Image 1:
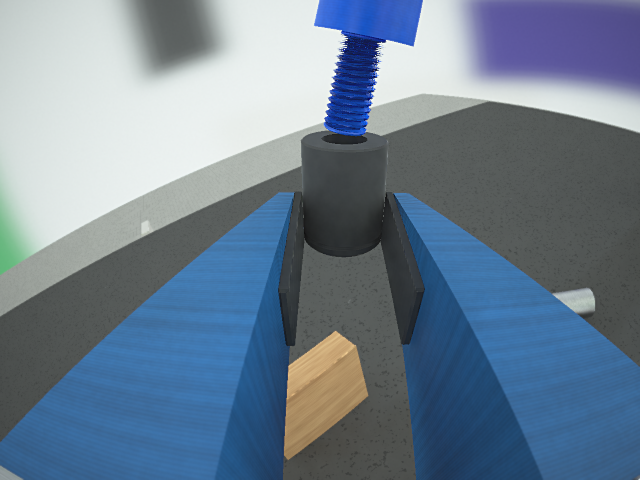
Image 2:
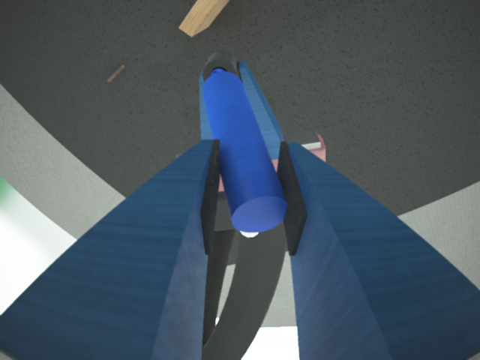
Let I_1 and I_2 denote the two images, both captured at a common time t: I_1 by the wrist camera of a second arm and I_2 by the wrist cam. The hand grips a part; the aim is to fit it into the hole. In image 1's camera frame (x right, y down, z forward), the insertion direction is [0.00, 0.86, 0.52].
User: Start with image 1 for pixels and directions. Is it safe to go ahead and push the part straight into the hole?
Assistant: No. Swing the part's tail end 10.1° to the left and 4.8° further from the camera, pivoting on its tip. Then slide it straight in.
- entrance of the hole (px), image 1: [344, 138]
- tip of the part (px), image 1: [344, 129]
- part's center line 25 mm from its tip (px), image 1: [367, 20]
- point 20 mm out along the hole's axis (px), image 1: [345, 50]
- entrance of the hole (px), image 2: [219, 75]
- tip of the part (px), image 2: [218, 76]
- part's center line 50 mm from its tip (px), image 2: [231, 117]
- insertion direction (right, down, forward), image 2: [-0.01, -0.67, 0.74]
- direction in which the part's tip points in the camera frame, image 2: [-0.20, -0.69, 0.69]
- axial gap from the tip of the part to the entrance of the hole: 2.2 mm
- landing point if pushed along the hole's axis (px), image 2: [218, 74]
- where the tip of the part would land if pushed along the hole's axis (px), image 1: [344, 138]
